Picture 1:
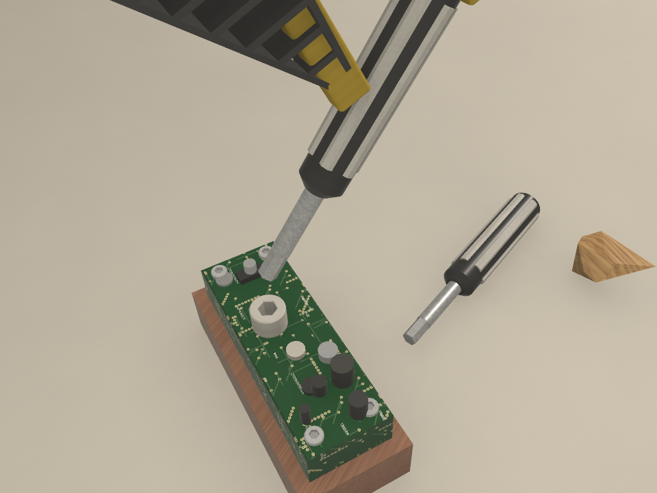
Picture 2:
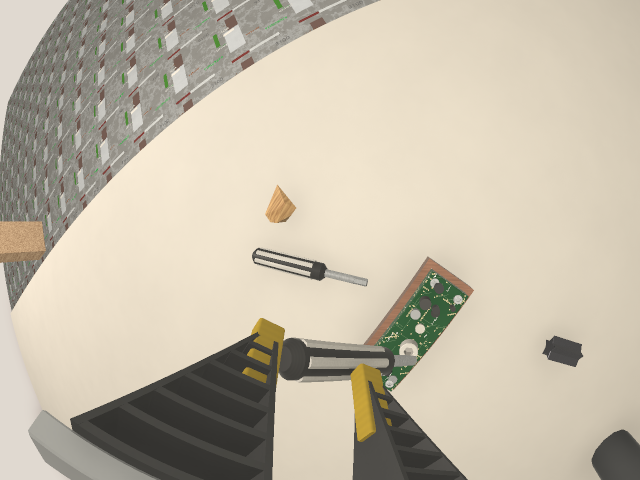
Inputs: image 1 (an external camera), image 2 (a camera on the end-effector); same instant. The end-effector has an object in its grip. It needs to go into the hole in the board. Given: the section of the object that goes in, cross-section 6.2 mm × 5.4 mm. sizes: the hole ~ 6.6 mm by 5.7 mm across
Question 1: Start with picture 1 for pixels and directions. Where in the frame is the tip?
(266, 275)
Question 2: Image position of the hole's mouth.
(267, 308)
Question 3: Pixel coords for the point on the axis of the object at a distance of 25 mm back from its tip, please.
(303, 212)
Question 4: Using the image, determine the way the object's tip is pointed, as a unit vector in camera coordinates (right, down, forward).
[-0.47, 0.74, 0.47]
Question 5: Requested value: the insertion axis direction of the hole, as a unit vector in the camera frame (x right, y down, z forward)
[0.04, 0.68, 0.73]
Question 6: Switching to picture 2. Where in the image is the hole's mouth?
(408, 352)
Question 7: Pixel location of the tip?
(412, 360)
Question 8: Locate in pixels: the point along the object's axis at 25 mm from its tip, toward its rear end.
(392, 360)
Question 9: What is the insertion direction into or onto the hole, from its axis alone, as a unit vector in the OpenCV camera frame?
[0.30, -0.03, 0.95]
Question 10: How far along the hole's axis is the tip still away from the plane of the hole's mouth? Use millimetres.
21 mm
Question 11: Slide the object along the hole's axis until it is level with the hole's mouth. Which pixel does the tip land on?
(413, 346)
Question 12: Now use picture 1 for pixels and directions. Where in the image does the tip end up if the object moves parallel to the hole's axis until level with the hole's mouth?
(273, 317)
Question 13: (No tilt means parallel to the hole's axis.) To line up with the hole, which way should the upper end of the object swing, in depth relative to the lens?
Toward the lens
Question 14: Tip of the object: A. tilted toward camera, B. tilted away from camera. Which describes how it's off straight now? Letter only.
A
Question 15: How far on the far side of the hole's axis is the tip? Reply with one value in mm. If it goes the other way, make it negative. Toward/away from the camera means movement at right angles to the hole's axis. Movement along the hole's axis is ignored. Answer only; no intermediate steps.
-4
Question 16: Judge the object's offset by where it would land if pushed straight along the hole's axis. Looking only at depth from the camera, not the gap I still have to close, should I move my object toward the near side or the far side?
Toward the far side.
